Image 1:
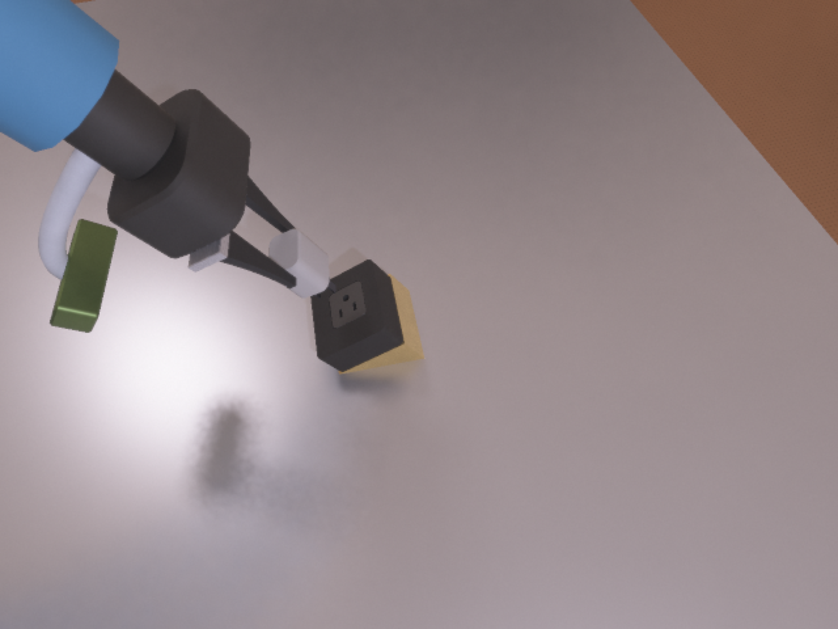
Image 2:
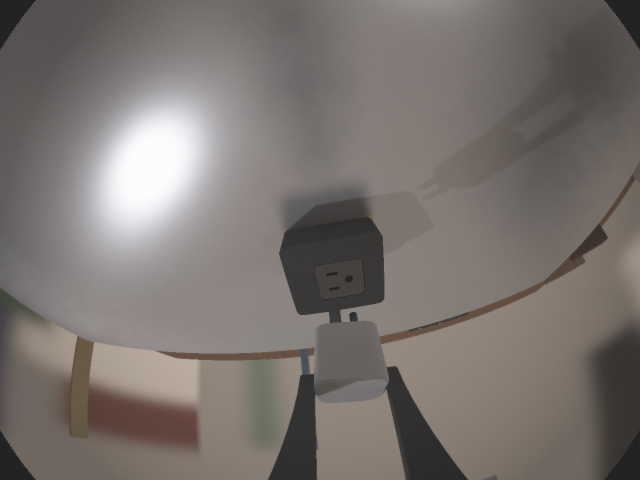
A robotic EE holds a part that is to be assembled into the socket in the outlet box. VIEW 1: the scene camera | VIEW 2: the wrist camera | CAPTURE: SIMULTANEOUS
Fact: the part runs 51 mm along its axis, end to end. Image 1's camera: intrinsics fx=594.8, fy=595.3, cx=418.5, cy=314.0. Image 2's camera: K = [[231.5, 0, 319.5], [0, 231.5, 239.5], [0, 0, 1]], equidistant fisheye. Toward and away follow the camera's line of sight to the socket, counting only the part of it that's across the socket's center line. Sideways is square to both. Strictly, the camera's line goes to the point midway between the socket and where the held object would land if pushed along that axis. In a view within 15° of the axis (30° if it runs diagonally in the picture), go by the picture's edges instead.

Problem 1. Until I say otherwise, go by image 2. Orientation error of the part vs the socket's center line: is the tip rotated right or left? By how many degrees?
2° right
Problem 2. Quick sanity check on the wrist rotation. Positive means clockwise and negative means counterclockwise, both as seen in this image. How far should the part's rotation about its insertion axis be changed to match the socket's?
-7°
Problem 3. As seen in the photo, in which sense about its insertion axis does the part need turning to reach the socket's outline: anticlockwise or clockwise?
anticlockwise
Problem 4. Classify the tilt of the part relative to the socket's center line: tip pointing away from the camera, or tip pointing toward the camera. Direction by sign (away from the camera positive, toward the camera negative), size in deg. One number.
-2
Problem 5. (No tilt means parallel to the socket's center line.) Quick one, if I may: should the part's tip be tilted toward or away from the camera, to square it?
Away
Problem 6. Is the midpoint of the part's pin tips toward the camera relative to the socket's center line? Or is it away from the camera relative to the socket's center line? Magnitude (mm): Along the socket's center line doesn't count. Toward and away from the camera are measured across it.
3.7 mm away
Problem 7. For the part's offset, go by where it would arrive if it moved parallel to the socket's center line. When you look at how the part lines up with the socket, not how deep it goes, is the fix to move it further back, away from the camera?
No
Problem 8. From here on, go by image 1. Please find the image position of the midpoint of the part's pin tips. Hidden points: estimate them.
(327, 286)
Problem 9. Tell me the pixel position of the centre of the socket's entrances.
(346, 304)
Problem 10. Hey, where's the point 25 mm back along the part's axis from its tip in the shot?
(306, 270)
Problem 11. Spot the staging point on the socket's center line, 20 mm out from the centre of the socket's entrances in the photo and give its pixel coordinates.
(331, 292)
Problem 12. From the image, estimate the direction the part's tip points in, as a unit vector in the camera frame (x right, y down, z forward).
[0.45, 0.41, 0.80]
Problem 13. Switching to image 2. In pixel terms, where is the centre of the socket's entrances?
(340, 280)
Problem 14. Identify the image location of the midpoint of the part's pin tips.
(343, 314)
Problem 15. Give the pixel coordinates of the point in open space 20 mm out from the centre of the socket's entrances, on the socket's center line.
(343, 299)
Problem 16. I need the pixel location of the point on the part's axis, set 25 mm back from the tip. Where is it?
(346, 348)
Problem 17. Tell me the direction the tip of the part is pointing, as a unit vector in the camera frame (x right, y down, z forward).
[-0.01, -0.47, 0.88]
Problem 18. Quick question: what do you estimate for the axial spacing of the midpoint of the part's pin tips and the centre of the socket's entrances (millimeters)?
29.6
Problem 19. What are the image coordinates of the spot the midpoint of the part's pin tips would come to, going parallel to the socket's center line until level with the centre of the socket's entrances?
(338, 284)
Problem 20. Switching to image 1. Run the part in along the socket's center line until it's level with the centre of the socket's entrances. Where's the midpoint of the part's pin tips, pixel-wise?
(351, 304)
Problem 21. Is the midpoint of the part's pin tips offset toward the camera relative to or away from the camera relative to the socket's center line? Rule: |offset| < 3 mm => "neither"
Toward
